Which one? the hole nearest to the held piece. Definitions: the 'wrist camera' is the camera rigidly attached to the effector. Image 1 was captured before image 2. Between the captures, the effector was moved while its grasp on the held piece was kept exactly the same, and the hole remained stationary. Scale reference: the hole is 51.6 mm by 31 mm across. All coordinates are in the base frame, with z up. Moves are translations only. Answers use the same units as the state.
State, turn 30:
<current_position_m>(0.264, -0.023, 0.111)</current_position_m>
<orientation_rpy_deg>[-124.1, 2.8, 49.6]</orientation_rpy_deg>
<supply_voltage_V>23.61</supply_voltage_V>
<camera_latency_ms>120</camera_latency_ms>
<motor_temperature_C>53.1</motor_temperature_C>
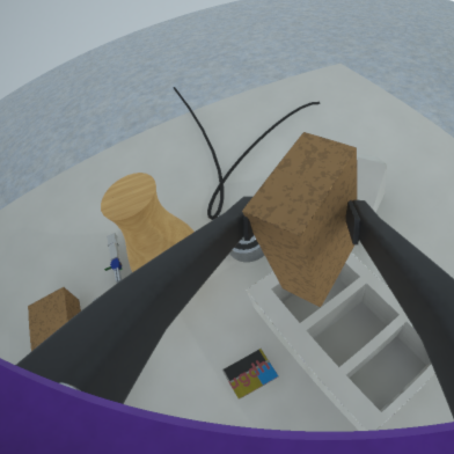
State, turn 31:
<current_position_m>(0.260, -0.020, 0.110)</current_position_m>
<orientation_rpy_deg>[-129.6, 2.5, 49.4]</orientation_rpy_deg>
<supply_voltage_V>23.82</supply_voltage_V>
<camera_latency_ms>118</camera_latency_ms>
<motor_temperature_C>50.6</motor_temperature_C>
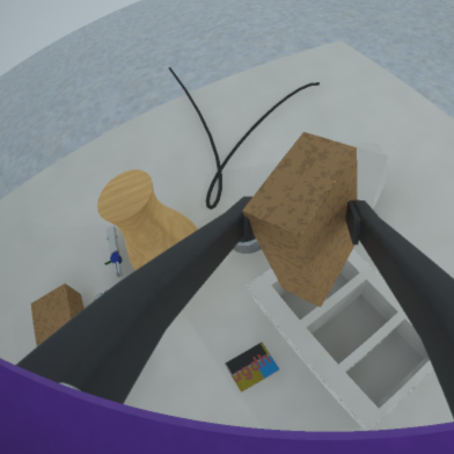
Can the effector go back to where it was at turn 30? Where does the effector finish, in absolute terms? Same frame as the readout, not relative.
(0.264, -0.023, 0.111)
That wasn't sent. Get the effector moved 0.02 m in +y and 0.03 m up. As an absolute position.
(0.260, 0.000, 0.140)
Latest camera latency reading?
118 ms
